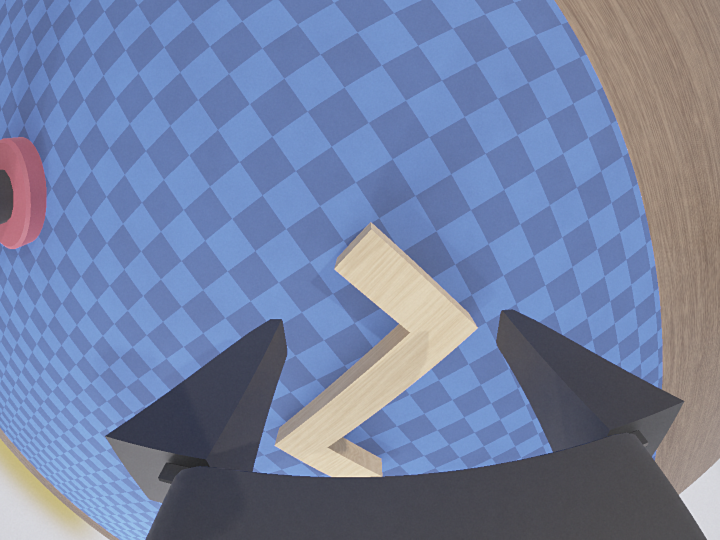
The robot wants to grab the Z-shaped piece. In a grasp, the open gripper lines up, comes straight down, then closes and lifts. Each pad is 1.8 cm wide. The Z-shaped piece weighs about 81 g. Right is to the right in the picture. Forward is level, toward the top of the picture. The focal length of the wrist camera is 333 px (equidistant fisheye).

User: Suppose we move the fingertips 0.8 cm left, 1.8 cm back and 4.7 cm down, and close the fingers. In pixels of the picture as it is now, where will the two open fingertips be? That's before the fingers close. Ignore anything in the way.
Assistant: (291, 320) and (451, 314)

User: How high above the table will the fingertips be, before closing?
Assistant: 0.6 cm

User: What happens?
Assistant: A finger hits the Z-shaped piece on the way in.

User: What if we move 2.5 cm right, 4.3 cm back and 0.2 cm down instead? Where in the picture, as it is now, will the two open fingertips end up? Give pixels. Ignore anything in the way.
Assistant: (346, 409) and (523, 394)

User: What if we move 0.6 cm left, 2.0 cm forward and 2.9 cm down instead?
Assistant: (282, 269) and (471, 262)
